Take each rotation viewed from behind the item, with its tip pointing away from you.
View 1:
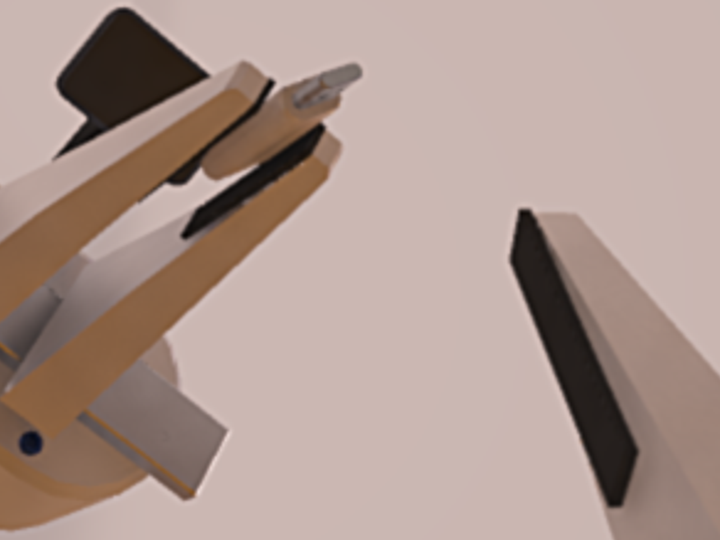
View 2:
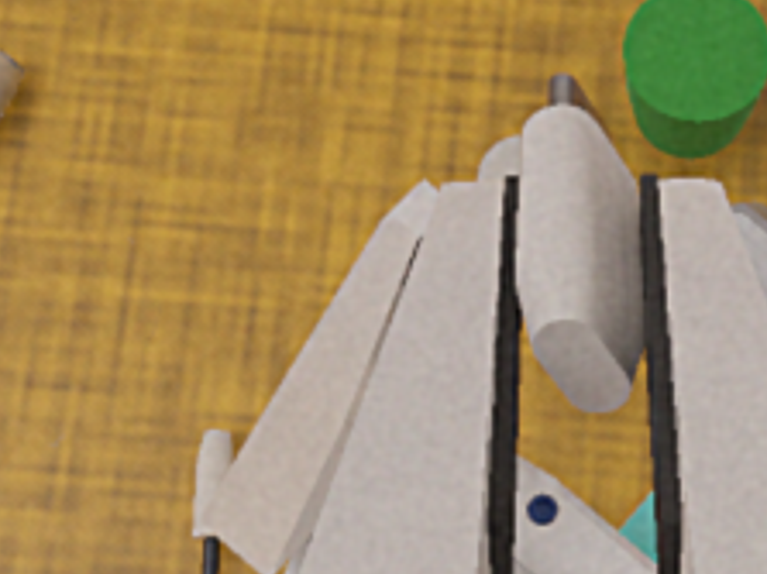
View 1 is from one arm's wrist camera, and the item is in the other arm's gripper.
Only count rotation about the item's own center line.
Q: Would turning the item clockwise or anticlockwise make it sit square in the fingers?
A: Clockwise
